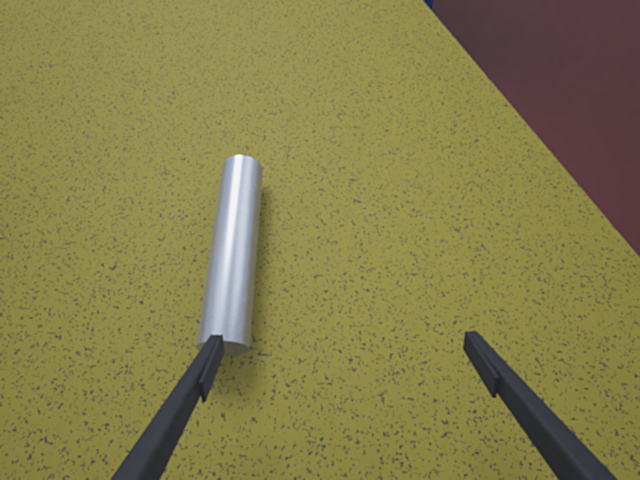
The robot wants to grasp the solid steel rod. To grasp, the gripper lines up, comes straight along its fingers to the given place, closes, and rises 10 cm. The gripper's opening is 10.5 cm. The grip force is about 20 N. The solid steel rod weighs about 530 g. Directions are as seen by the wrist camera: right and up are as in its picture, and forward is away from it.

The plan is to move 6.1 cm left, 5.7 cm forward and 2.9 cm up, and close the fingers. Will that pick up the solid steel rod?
Yes.

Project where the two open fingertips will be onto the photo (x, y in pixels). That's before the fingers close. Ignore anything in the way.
(143, 267) and (323, 264)

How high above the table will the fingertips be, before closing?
1.0 cm
